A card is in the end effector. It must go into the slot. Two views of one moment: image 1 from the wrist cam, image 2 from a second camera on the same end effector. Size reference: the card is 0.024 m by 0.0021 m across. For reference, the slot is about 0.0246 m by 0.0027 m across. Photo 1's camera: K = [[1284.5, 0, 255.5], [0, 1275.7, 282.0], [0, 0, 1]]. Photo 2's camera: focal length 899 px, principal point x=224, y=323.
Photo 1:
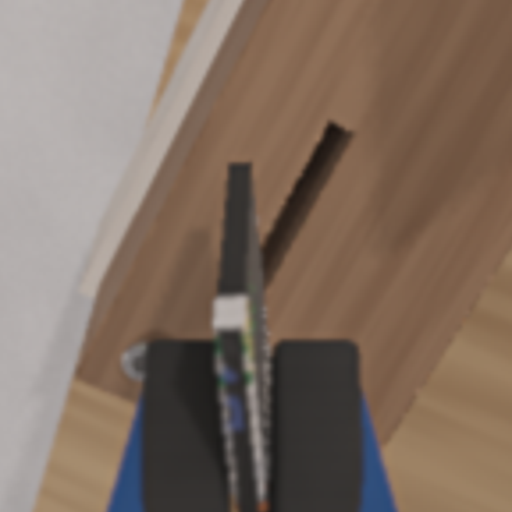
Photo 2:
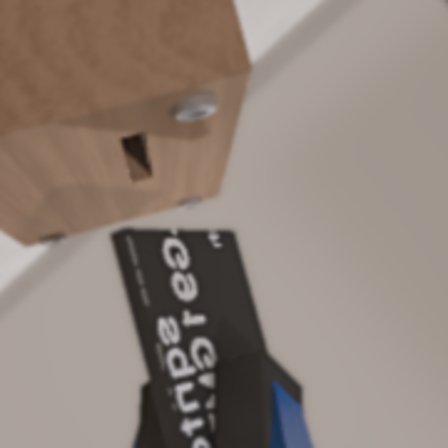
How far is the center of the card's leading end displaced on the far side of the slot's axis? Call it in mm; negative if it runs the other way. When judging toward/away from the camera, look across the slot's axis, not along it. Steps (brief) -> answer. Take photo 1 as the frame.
Photo 1: leading end at x=252, y=282, slot at x=283, y=233
Photo 2: leading end at x=177, y=230, slot at x=138, y=160
Let g be the gap along the axis, d the offset away from photo 1's camera, and s the offset to the right in photo 1
s ≈ -3.2 mm
In photo 1 it looks 4.3 mm out along the axis: 0.36 g + 0.93 d + 0.03 s = 4.3
In photo 2 it looks 8.7 mm out along the axis: 0.98 g - 0.19 d + 0.1 s = 8.7
Solving: g = 9.4 mm, d = 1.1 mm
Answer: 1.1

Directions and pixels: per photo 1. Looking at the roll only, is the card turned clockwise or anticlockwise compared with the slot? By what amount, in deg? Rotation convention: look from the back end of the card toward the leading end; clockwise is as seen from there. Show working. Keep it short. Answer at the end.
Across its leading end, its midline runs from x=240, y=283 to x=263, y=282
Matched to the slot, that would run from x=242, y=278 to x=262, y=287
So it's rolled about 32° anticlockwise
Answer: Anticlockwise, 32 degrees

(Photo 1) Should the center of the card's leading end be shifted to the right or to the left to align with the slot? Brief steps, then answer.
Leading end at x=252, y=282, slot at x=283, y=233
Gap along the axis ≈ 9.5 mm
Pushed straight in, it lands at x=251, y=246
Its miss has a component of 32.3 px to the left
Scale that way ≈ 10.07 px/mm
Offset = 32.3 / 10.07 = 3.2 mm
Answer: Right

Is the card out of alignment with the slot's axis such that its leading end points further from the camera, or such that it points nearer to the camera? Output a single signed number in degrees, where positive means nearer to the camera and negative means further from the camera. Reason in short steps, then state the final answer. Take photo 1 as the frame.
If it were straight, the card would be seen about 23° from end-on
It's seen about 25° from end-on
Its back end leans 25 - 23 = 2° further from the camera, so its leading end points nearer to the camera
Answer: 2

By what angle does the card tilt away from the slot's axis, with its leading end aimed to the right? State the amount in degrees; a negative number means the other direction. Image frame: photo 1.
1

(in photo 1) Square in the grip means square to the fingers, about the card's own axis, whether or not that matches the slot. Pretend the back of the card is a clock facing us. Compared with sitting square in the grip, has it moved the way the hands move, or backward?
It has moved backward, 5°.

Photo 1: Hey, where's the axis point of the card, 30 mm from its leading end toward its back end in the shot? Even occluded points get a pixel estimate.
x=246, y=459

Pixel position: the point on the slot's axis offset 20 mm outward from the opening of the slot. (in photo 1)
x=289, y=316

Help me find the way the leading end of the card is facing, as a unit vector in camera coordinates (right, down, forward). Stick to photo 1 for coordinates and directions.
[0.01, -0.42, 0.91]

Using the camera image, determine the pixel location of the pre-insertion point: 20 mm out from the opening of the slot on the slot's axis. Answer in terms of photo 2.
x=183, y=325

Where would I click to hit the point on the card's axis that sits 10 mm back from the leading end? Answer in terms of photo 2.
x=201, y=315

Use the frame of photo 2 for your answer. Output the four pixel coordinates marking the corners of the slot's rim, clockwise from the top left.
x=120, y=138, x=145, y=131, x=152, y=178, x=132, y=183

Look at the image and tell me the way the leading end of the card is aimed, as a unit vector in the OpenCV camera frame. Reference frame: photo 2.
[-0.27, -0.96, 0.06]

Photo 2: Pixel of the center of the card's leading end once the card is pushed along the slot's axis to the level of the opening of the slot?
x=155, y=150

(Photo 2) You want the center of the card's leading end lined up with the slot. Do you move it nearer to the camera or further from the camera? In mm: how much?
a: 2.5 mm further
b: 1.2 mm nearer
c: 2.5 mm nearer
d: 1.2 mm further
a

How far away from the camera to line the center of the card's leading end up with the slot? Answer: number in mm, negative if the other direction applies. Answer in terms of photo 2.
2.5
